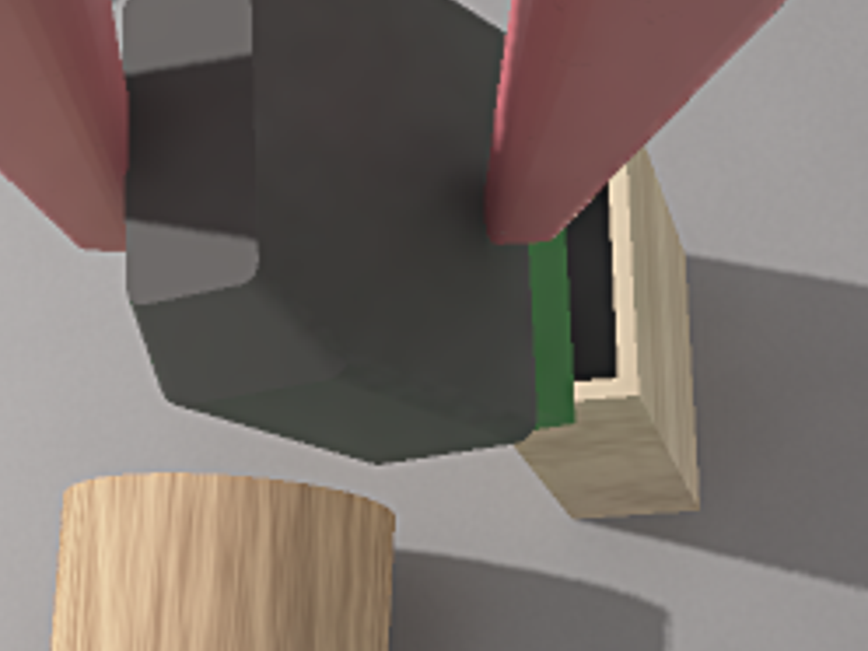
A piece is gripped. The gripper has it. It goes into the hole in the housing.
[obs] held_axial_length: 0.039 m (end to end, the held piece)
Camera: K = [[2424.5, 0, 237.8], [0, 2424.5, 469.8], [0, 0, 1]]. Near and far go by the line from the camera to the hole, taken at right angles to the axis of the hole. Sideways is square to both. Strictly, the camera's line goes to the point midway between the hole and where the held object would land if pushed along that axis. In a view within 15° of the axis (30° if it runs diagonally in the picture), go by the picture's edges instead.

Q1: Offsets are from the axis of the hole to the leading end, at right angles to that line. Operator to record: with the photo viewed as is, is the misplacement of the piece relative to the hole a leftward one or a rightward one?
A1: Leftward
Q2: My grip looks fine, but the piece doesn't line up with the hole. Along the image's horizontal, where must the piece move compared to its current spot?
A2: To the right of it.
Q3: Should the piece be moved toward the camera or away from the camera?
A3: away from the camera
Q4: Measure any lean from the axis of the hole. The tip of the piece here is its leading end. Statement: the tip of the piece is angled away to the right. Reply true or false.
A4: true
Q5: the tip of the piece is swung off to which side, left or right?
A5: right
